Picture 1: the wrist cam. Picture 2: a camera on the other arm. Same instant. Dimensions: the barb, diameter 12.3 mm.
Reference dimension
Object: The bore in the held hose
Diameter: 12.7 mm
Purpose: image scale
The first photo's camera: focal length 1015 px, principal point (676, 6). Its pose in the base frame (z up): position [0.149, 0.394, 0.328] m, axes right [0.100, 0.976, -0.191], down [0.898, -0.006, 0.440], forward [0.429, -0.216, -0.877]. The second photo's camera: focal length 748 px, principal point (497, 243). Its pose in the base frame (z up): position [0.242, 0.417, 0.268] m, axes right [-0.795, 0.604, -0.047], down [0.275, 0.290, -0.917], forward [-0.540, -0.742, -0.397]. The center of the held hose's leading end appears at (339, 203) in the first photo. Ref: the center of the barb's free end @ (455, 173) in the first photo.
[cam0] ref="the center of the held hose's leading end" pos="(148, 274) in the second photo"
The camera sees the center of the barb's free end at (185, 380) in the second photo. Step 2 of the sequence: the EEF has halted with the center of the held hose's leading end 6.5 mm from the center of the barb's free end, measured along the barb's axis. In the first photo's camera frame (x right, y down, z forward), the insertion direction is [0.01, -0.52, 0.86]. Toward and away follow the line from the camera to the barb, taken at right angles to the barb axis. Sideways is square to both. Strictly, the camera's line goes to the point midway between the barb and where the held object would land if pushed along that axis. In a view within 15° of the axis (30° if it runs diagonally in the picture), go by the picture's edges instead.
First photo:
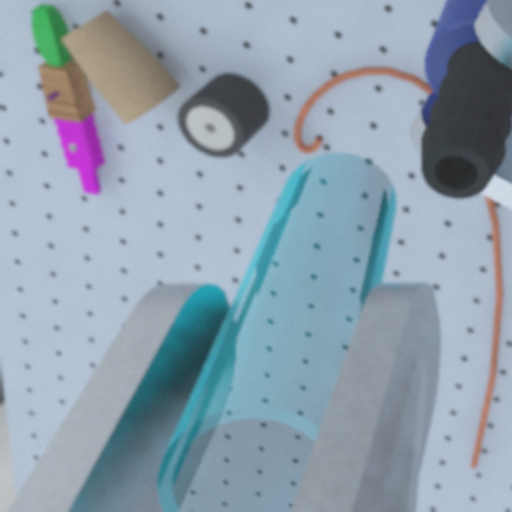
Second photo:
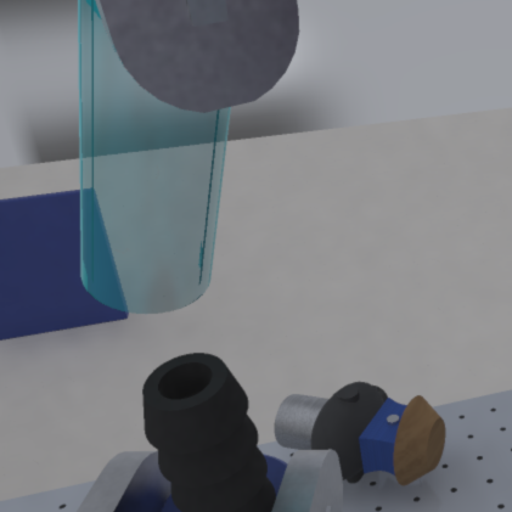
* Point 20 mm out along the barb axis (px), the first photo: (424, 279)
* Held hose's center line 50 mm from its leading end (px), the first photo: (259, 459)
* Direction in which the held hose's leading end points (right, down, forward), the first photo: [-0.17, -0.27, 0.95]
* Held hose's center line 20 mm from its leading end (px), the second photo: (155, 141)
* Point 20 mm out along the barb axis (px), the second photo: (136, 242)
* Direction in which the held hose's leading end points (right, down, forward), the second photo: [-0.30, 0.77, 0.56]
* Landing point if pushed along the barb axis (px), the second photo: (162, 313)
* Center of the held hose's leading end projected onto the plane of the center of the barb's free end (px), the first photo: (352, 171)
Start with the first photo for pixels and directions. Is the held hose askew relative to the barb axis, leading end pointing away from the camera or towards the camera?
Away
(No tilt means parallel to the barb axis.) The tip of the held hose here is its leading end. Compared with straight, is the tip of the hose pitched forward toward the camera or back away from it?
The tip is pitched back away from the camera.
